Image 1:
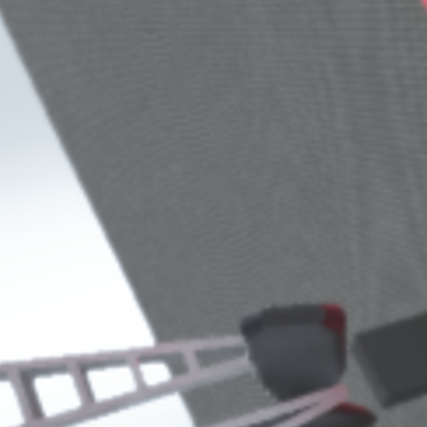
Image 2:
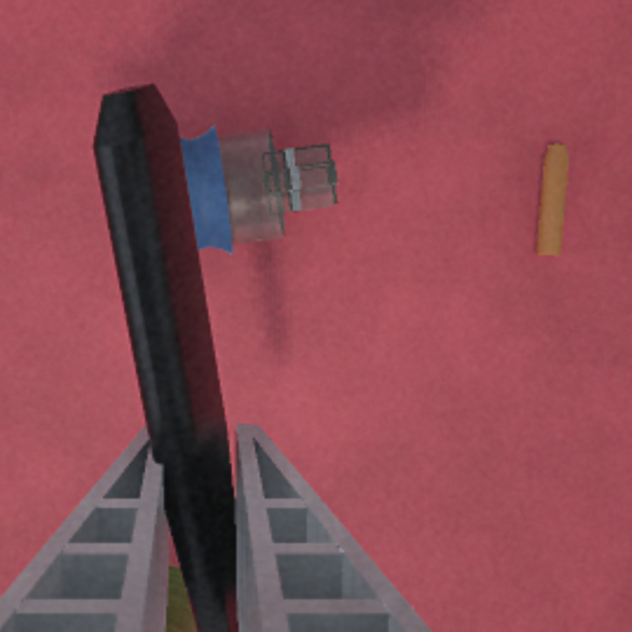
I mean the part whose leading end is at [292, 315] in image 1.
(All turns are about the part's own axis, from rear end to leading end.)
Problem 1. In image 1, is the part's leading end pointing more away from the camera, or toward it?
toward

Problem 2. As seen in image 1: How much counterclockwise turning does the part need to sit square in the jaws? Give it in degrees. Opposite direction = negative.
14

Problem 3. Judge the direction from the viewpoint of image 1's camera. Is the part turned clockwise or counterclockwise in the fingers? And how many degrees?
clockwise, 14°
